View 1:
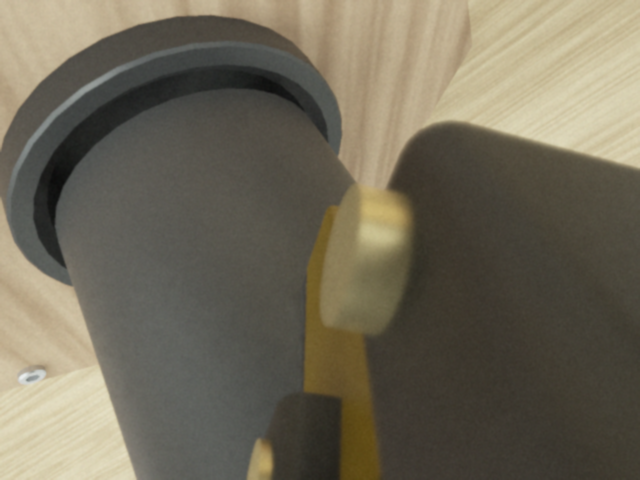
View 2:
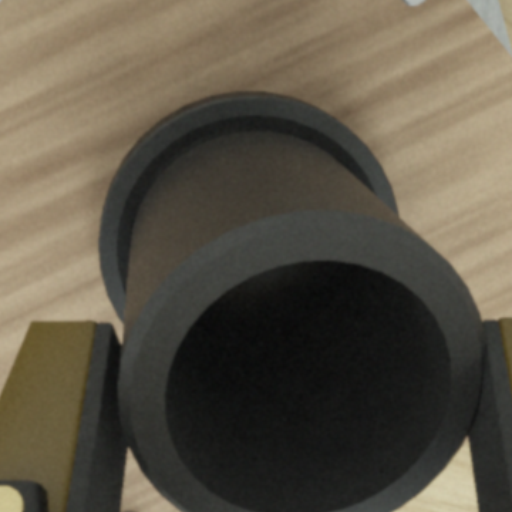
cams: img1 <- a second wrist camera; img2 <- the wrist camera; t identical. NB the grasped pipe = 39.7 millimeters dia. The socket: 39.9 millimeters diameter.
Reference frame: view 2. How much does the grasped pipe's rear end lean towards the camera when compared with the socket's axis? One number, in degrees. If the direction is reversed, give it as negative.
0
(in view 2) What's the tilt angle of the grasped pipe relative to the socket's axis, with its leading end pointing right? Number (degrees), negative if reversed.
0
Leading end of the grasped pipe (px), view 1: [203, 202]
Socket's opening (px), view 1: [198, 194]
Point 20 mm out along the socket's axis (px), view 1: [254, 302]
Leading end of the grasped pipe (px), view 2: [256, 257]
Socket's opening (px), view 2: [255, 253]
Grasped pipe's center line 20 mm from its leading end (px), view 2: [275, 303]
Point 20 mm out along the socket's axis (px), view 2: [273, 299]
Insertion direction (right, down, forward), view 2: [-0.18, -0.41, 0.90]
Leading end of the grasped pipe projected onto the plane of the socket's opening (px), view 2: [255, 253]
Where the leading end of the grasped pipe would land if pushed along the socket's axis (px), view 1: [198, 194]
